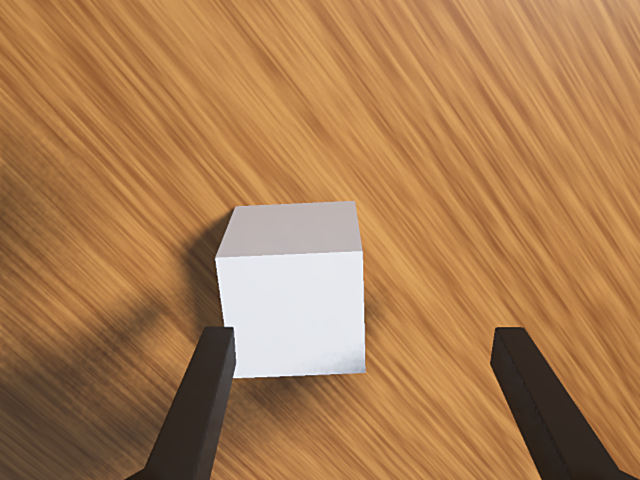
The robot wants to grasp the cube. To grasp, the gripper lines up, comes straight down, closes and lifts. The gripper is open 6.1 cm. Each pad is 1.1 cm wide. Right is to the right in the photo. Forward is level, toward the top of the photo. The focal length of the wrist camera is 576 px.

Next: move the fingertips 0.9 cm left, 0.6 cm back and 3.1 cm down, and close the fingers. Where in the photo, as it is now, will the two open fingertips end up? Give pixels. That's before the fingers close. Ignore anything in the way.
(219, 300) and (429, 301)

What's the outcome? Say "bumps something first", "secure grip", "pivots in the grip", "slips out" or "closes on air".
secure grip

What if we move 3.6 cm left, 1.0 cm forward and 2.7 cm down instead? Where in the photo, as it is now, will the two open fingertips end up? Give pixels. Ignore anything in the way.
(113, 258) and (336, 258)

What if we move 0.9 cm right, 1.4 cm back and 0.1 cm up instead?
(273, 397) and (521, 398)

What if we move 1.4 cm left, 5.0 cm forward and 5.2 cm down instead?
(200, 96) and (414, 96)
